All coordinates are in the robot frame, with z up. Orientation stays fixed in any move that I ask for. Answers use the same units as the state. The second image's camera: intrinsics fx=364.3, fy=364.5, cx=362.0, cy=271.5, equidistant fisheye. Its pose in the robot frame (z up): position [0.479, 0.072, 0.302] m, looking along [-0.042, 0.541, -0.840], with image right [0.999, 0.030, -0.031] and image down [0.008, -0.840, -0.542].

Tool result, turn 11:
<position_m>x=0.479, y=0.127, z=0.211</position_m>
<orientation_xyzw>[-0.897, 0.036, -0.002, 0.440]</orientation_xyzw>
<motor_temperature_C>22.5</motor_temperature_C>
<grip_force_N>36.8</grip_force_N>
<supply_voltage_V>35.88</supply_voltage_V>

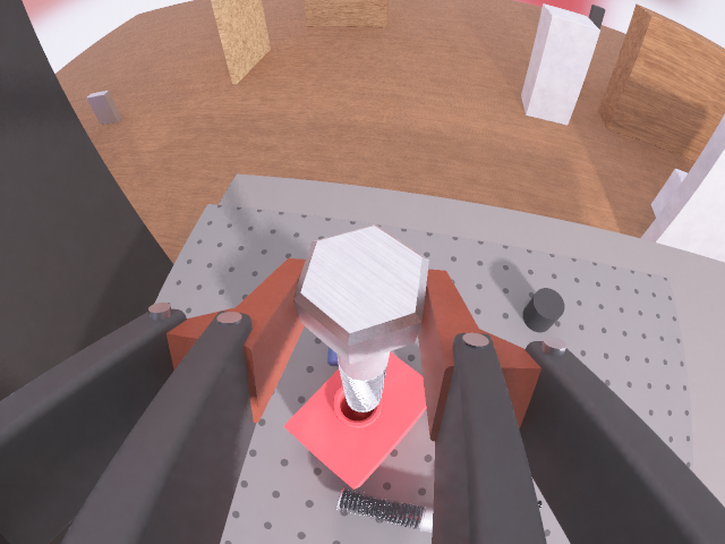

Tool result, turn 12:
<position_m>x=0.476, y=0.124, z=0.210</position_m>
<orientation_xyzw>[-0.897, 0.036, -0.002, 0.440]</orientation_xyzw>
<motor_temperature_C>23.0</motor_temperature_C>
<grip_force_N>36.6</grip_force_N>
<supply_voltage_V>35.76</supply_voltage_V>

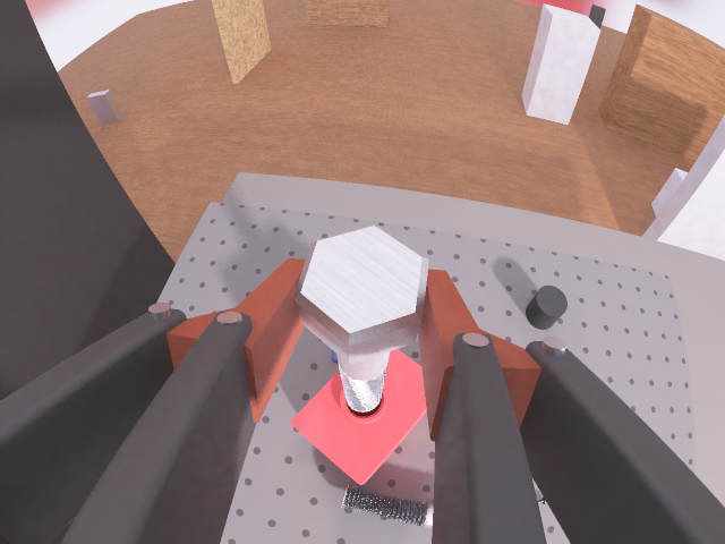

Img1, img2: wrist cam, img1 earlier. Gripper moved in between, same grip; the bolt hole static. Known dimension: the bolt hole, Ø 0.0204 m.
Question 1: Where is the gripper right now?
x=0.476, y=0.124, z=0.210
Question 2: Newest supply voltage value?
35.76 V
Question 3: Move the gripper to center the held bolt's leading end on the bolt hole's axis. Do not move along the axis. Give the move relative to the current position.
x=0.000, y=0.000, z=0.000
